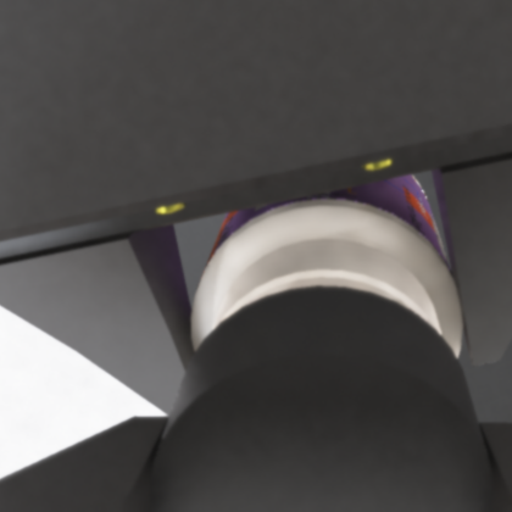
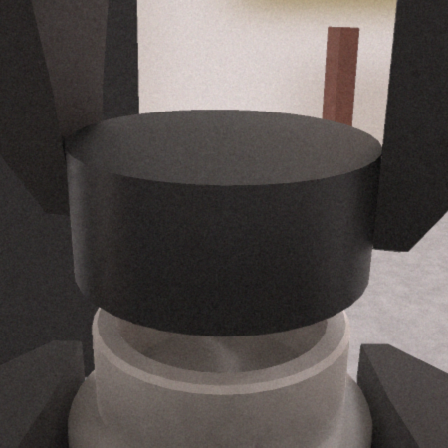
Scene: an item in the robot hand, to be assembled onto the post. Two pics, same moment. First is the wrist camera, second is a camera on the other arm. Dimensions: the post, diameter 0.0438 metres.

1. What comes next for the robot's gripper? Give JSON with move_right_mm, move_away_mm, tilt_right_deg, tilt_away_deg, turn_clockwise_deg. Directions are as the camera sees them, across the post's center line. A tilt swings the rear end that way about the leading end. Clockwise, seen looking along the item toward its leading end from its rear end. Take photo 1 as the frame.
{"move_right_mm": 0.0, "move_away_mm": 0.0, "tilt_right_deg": 0, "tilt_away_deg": 0, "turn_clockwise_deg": 0}
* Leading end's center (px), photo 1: (325, 416)
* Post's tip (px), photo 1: (326, 385)
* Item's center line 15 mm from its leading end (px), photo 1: (323, 476)
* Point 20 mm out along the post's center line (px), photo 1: (324, 457)
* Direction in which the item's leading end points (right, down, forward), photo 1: [-0.02, -0.35, 0.94]
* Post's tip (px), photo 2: (221, 312)
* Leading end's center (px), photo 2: (222, 262)
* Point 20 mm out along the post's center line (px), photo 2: (223, 202)
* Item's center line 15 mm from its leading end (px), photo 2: (223, 175)
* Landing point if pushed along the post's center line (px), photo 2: (221, 312)
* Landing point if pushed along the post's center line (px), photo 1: (326, 385)

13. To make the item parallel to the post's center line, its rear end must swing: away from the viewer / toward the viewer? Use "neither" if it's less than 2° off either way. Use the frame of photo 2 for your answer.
neither
